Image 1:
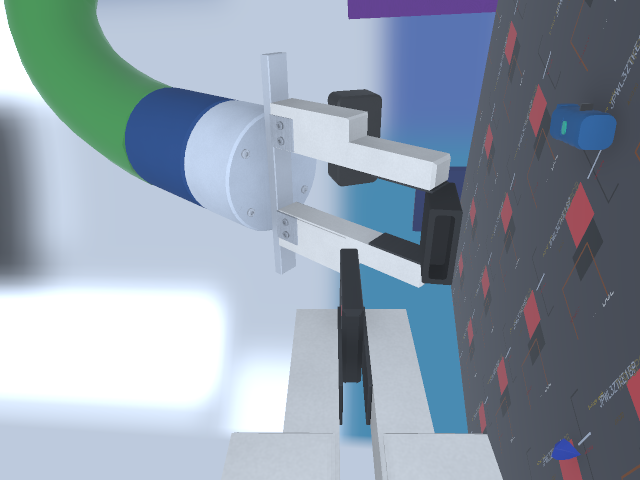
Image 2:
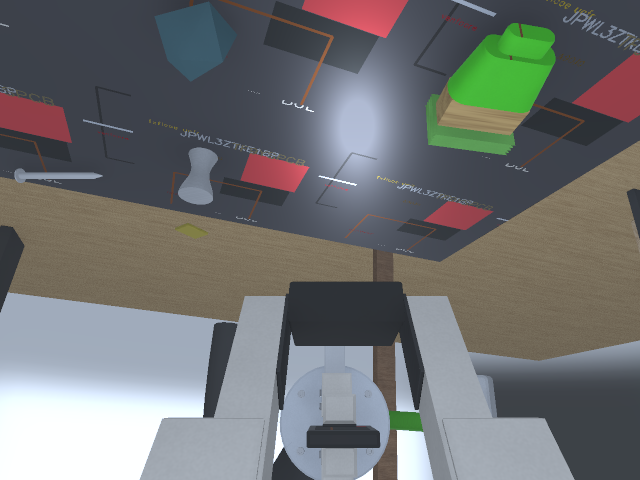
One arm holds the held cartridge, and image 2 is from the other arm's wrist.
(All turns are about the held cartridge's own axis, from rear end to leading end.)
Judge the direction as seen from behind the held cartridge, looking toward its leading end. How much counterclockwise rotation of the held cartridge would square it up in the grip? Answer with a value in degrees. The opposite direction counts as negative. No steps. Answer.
0.0

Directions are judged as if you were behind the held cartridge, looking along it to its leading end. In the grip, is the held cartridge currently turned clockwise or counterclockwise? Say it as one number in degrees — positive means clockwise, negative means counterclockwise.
0.0
